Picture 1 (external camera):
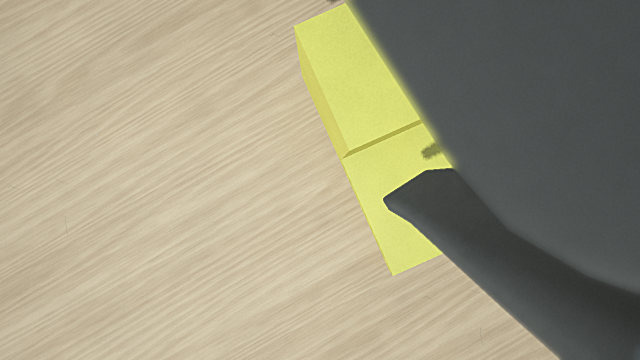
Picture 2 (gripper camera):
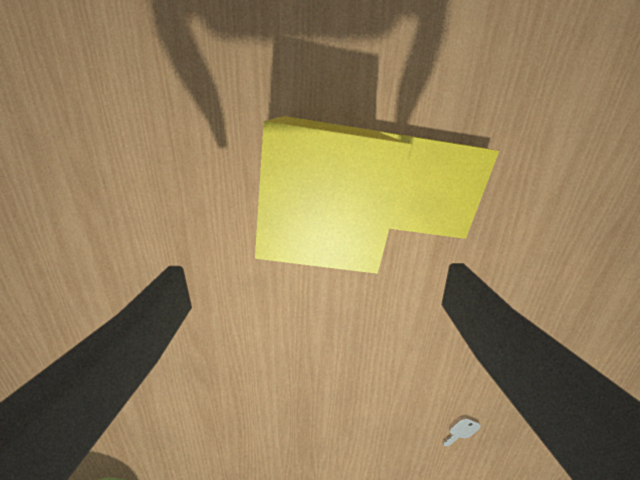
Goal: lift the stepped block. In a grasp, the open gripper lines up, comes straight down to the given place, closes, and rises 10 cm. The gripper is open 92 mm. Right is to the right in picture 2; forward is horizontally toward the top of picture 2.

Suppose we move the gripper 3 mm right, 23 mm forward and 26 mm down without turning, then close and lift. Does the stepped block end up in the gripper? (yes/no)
yes

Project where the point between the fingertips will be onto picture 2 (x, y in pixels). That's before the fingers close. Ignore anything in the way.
(323, 204)

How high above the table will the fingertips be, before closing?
67 mm

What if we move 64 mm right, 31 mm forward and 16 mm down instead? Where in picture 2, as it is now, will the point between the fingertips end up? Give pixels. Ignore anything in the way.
(490, 190)

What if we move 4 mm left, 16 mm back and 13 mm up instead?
(304, 348)

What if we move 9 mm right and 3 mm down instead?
(340, 282)

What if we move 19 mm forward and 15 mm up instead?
(316, 258)

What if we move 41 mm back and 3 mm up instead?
(317, 376)

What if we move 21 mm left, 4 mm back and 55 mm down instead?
(276, 235)
